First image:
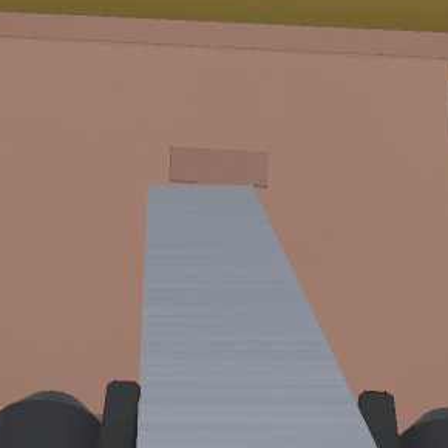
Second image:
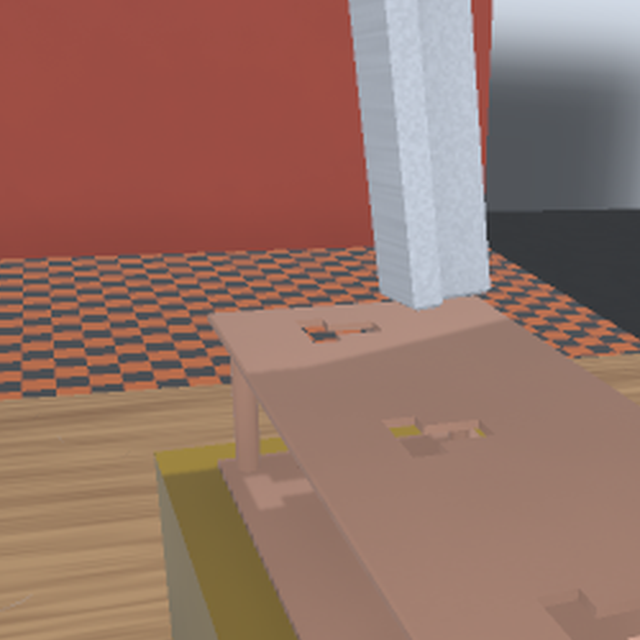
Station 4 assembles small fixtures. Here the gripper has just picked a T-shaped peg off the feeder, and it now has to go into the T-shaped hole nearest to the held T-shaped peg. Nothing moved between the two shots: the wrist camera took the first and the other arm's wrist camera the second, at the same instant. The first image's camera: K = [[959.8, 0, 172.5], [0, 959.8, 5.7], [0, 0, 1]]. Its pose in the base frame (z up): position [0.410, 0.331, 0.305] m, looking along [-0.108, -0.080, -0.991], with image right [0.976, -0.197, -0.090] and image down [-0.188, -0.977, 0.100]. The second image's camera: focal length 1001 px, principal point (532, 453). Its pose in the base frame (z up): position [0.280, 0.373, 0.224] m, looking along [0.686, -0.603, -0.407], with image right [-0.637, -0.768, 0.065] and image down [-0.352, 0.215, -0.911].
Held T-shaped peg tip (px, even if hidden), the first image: (199, 235)
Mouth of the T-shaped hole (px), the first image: (217, 196)
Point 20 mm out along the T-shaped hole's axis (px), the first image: (210, 242)
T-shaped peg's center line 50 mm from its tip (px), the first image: (228, 406)
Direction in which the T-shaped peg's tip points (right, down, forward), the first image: [-0.02, -0.03, 1.00]
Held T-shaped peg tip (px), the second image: (440, 297)
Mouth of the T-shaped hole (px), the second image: (442, 432)
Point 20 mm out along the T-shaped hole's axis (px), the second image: (446, 306)
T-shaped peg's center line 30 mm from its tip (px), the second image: (421, 73)
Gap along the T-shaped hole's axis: 21.8 mm
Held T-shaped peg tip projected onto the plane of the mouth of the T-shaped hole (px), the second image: (436, 437)
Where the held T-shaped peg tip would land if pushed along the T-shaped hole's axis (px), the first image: (208, 186)

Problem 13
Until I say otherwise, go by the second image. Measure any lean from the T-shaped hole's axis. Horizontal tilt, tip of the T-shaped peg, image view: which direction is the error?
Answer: Right

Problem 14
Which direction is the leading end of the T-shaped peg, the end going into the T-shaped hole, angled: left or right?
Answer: right

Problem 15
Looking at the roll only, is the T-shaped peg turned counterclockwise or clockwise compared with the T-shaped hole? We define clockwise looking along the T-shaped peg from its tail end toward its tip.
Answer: Counterclockwise

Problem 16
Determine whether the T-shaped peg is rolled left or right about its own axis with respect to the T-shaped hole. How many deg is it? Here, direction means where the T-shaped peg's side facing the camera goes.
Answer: Right, 2.0°

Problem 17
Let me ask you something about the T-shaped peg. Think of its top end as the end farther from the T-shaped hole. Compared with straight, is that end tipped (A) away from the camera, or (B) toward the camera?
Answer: A

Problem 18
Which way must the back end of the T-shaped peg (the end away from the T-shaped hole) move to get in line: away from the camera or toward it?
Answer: Toward it

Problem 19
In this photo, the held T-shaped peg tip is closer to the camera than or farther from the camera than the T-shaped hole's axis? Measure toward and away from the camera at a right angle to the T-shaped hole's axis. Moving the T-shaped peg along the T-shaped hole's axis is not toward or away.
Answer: Closer

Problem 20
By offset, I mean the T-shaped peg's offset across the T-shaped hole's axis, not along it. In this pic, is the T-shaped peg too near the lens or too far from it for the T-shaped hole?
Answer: Too near

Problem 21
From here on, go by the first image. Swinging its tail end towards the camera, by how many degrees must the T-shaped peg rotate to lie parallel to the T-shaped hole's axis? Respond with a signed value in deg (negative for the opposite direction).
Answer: -5.2

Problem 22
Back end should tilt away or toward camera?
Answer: away
